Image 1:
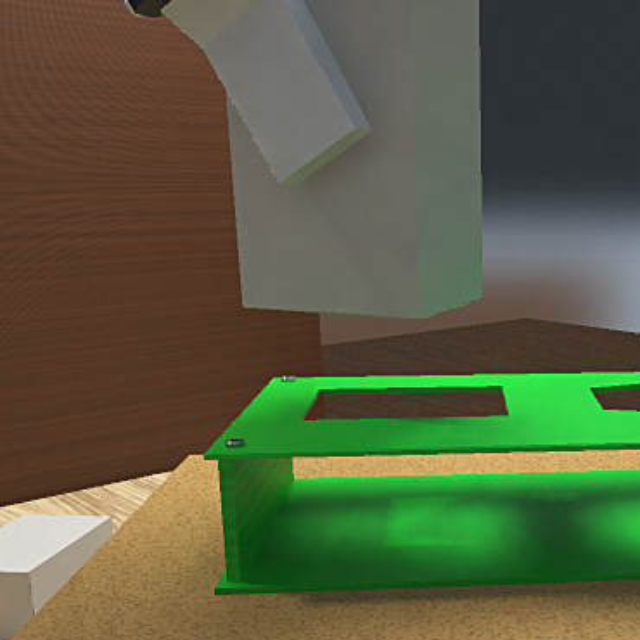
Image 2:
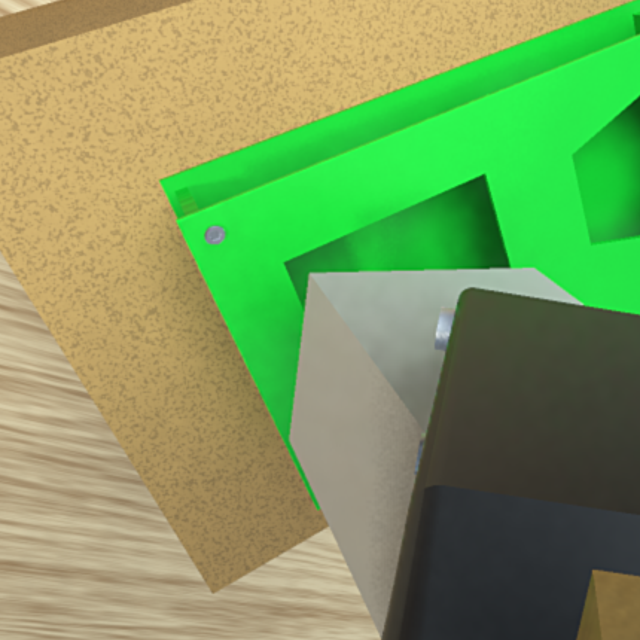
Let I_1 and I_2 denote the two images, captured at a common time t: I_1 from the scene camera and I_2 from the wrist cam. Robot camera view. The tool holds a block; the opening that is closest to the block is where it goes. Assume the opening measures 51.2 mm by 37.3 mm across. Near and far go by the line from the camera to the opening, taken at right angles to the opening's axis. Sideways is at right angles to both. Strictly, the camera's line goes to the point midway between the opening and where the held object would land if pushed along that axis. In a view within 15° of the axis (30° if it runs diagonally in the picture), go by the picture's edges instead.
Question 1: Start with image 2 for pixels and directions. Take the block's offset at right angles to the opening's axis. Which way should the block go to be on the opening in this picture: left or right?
right
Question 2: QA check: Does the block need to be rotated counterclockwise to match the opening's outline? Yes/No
Yes
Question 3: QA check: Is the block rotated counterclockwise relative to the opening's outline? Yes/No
No
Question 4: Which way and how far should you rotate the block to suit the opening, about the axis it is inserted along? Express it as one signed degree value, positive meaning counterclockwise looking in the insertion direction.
+26°
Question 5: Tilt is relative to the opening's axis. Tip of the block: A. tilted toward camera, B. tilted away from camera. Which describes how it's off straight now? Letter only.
A
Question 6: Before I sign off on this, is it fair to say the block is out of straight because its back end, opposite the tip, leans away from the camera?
Yes
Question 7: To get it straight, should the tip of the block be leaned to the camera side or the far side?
Lean it 2° to the far side.
